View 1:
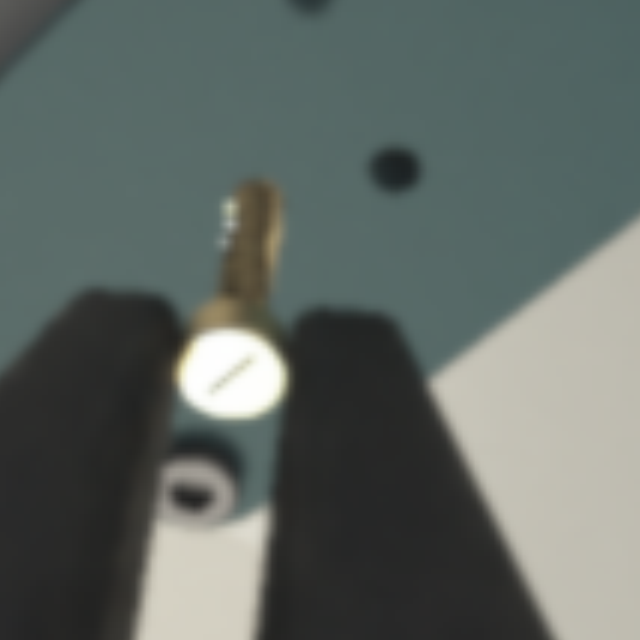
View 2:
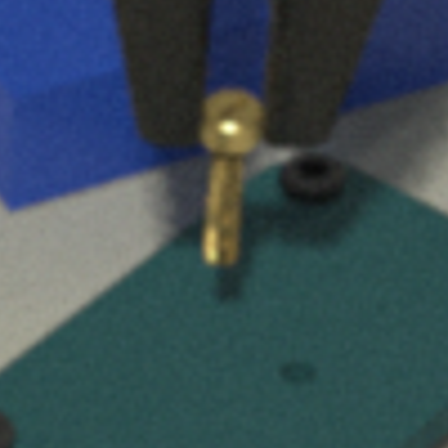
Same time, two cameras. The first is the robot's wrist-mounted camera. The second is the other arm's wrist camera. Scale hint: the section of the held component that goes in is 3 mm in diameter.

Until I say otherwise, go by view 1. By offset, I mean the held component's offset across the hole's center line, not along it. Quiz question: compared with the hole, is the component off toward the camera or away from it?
Toward it
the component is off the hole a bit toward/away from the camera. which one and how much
toward, 4 mm
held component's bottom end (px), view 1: [258, 197]
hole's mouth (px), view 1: [395, 170]
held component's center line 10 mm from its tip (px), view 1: [242, 298]
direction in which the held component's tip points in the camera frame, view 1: [0.09, -0.66, 0.74]
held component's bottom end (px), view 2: [220, 256]
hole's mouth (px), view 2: [297, 372]
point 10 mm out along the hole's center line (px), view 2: [307, 288]
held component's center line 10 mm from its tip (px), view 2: [227, 169]
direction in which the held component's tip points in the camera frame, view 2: [0.01, 0.62, 0.79]
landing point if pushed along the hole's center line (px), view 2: [212, 347]
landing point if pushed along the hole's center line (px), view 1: [271, 107]
